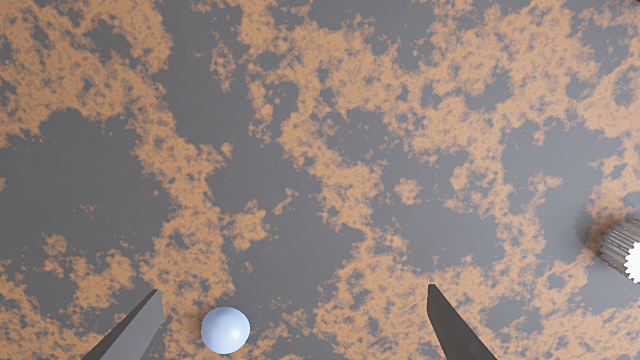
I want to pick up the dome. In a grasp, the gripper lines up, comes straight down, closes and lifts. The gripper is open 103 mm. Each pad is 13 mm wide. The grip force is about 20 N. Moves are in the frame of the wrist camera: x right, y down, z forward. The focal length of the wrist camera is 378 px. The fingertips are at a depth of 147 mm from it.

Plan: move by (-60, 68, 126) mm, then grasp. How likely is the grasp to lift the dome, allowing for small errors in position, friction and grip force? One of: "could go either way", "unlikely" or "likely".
unlikely
